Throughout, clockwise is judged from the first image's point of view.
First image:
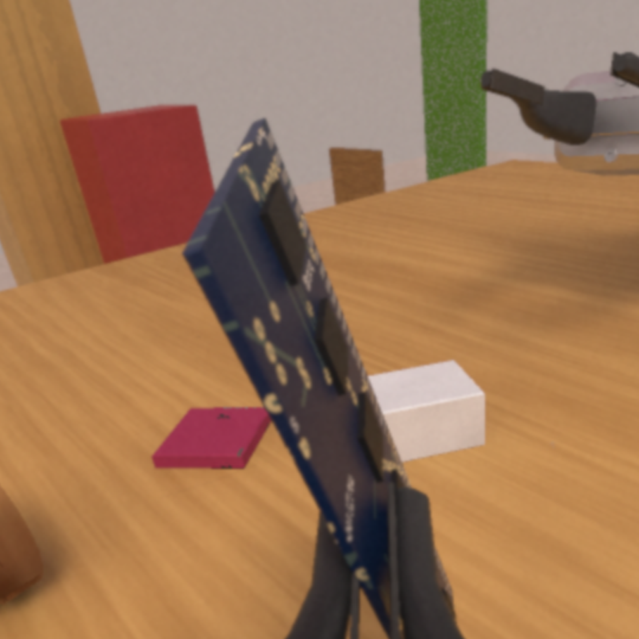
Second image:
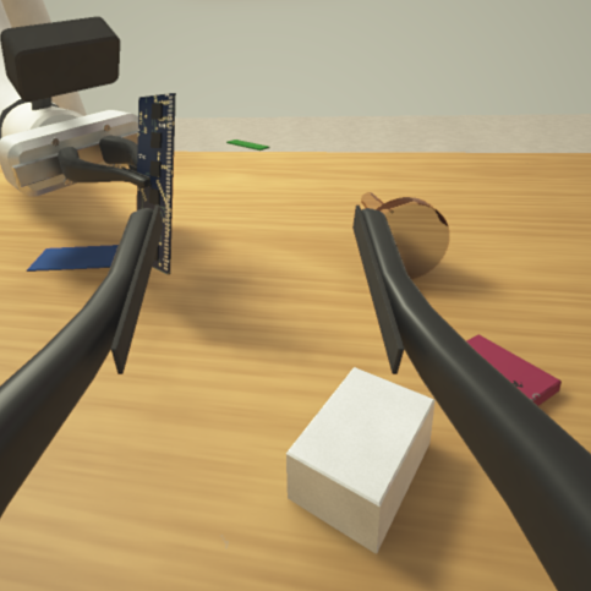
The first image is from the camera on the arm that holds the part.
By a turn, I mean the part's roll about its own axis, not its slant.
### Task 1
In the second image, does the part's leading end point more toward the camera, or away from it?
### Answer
Toward
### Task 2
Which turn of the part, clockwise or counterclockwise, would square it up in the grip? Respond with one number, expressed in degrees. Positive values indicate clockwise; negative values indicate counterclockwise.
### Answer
+19
